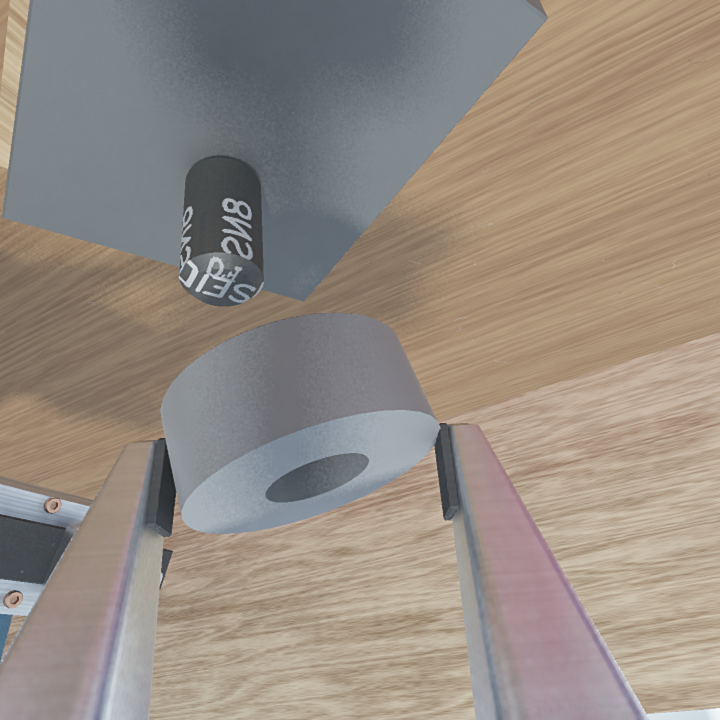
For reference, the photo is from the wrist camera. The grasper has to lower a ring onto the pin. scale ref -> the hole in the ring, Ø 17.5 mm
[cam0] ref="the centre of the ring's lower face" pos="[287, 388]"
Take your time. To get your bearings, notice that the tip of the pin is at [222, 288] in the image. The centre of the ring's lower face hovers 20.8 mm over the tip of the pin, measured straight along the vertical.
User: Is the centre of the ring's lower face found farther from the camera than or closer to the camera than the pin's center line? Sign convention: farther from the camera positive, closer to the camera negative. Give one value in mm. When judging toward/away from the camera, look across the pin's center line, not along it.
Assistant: 1
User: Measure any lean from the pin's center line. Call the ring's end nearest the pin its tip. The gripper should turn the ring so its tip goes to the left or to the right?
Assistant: So the tip goes to the right.
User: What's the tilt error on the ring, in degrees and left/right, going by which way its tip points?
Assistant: 14° left
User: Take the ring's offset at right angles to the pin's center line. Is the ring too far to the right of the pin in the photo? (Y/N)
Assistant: Y
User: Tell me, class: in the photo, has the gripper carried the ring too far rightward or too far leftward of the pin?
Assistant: It has carried it too far rightward.
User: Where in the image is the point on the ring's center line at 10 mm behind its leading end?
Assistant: [304, 439]
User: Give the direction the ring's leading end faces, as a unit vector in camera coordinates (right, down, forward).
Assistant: [-0.35, -0.82, 0.45]
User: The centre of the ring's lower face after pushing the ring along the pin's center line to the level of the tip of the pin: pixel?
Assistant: [282, 293]
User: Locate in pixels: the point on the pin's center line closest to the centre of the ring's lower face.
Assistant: [220, 387]
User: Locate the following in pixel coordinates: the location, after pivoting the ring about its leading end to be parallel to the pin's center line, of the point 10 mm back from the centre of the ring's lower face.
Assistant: [290, 442]
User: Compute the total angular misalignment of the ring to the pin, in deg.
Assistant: 14
